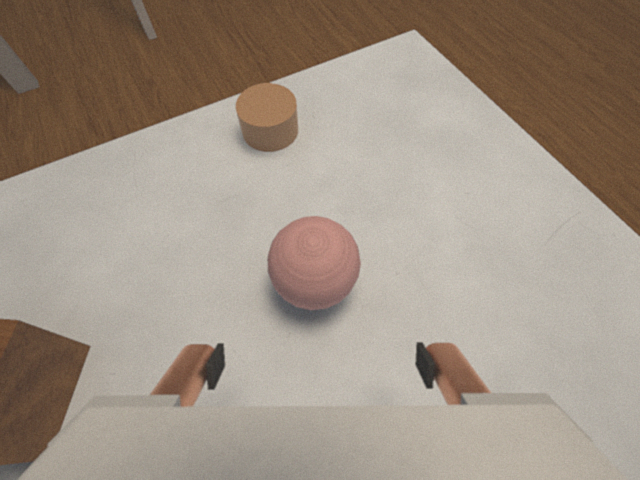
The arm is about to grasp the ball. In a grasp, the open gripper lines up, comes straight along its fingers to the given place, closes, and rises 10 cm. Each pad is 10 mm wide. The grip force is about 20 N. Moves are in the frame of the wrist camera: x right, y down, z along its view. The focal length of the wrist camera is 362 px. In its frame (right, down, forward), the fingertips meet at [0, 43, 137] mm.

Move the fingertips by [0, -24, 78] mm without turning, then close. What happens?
It's held firmly, and lifts cleanly.

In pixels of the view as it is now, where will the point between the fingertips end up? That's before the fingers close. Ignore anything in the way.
[320, 271]
